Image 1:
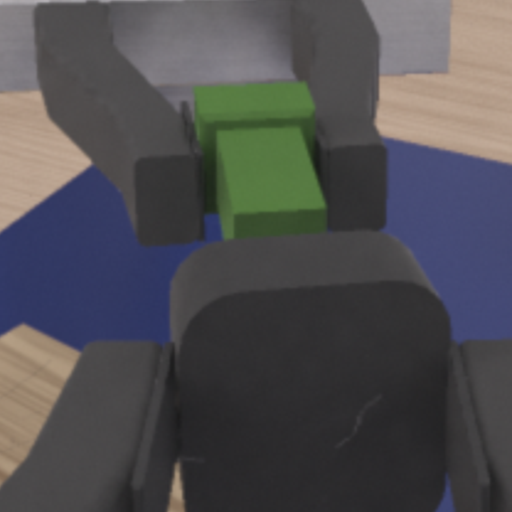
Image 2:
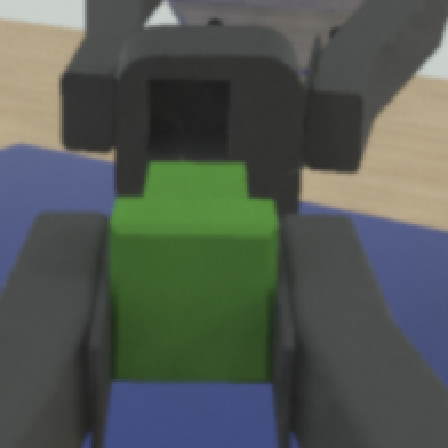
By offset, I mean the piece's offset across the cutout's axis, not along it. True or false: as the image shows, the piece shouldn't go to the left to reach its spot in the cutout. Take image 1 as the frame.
True
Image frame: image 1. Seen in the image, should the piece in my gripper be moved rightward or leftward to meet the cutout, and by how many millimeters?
Rightward, 2.4 mm
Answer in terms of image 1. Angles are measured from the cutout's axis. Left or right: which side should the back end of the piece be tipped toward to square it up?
Left
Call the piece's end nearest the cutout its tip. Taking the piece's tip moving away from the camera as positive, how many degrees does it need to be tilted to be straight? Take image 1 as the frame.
-9°
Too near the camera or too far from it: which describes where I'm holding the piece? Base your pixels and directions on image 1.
Too far from it.
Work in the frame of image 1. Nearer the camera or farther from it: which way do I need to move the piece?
Nearer the camera.
